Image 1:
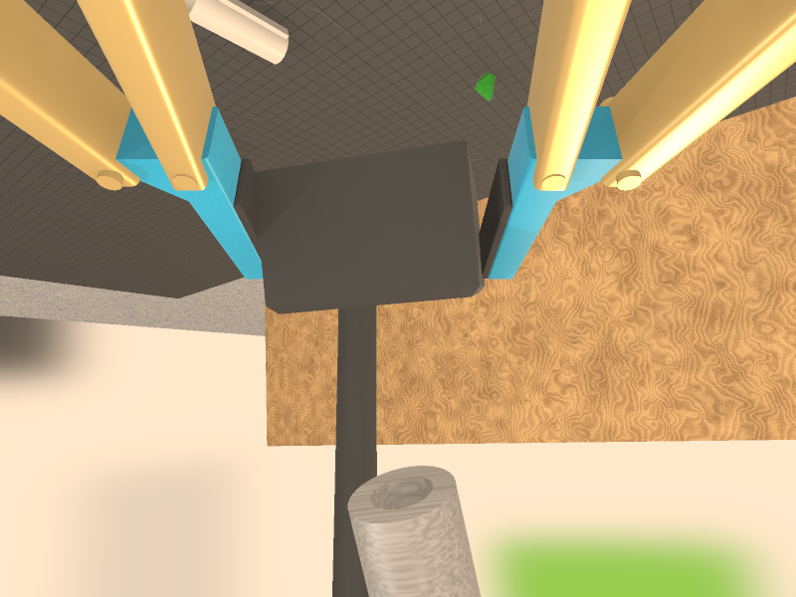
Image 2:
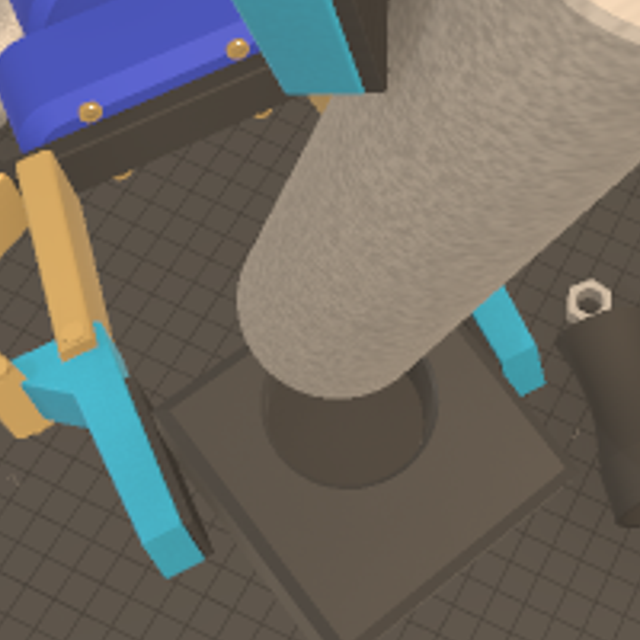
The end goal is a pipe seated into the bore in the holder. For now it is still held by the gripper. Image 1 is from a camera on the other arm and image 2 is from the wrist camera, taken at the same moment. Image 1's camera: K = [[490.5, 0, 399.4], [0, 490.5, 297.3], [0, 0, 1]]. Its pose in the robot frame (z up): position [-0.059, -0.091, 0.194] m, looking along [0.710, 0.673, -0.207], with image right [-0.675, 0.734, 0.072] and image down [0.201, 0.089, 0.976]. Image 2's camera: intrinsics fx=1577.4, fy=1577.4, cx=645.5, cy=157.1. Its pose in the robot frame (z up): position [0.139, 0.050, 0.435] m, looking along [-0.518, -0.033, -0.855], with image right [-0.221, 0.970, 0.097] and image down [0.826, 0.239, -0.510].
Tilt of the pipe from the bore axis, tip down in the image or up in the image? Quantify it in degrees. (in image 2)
0°

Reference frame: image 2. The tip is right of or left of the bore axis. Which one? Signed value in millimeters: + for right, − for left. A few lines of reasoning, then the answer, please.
Tip at [337, 301], bore at [351, 400]
Gap along the axis ≈ 50.5 mm
Pushed straight in, it lands at [325, 374]
Its miss has a component of 27.2 px left
Scale that way ≈ 5.68 px/mm
Offset = 27.2 / 5.68 = 4.8 mm
Answer: -4.8

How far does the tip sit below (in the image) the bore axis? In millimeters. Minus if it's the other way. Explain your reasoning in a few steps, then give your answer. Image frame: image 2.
Tip at [337, 301], bore at [351, 400]
Gap along the axis ≈ 50.5 mm
Pushed straight in, it lands at [325, 374]
Its miss has a component of 25.4 px up in the image
Scale that way ≈ 5.53 px/mm
Offset = 25.4 / 5.53 = 4.6 mm
Answer: -4.6

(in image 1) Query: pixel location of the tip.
[401, 491]

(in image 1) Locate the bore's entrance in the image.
[391, 302]

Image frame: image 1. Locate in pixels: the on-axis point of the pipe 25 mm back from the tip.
[421, 578]

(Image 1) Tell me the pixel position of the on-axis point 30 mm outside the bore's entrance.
[401, 409]

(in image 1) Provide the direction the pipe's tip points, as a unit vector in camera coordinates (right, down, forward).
[-0.22, -0.97, -0.08]

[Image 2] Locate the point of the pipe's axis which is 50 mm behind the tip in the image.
[414, 202]

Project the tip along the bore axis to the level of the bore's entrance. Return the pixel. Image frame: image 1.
[383, 303]

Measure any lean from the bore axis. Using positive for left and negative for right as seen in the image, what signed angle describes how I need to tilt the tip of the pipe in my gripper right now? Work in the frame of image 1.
-7°
